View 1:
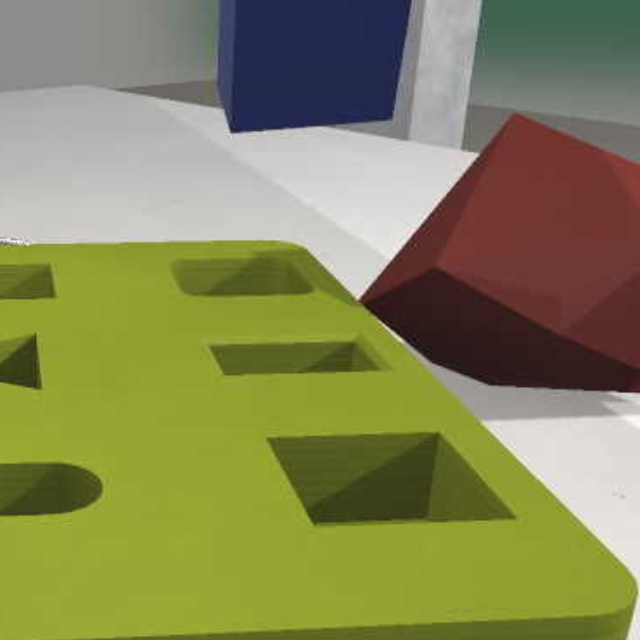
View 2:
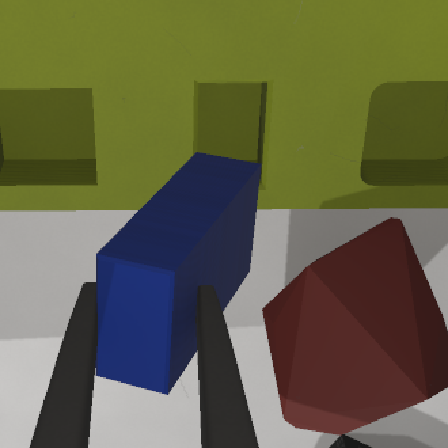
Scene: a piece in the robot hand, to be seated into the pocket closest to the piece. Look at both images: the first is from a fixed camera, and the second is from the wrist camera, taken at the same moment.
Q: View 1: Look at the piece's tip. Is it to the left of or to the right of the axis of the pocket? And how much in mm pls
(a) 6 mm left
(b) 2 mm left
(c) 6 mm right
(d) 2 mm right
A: b
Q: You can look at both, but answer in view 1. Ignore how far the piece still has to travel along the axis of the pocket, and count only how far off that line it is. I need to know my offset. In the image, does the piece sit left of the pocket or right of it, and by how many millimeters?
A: Left of it, 2 mm
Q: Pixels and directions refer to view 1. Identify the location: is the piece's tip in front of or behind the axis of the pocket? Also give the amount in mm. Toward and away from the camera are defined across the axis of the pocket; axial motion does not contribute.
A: In front, 5 mm
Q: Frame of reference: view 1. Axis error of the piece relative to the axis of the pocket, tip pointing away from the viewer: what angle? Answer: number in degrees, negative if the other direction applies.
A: 22
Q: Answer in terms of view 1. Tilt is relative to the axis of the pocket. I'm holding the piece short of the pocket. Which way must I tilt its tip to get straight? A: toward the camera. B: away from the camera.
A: A
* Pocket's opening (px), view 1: (293, 353)
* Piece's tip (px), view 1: (301, 105)
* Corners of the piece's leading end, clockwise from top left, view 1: (221, 91), (367, 79), (387, 120), (233, 133)
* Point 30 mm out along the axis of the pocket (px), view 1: (306, 201)
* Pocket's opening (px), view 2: (231, 137)
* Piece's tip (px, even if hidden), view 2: (224, 211)
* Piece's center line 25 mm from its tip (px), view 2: (188, 257)
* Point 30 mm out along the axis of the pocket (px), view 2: (238, 188)
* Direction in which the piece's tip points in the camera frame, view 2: [0.38, -0.50, 0.78]
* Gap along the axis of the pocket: 48 mm
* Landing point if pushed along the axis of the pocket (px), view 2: (215, 125)
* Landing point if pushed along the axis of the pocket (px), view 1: (281, 361)
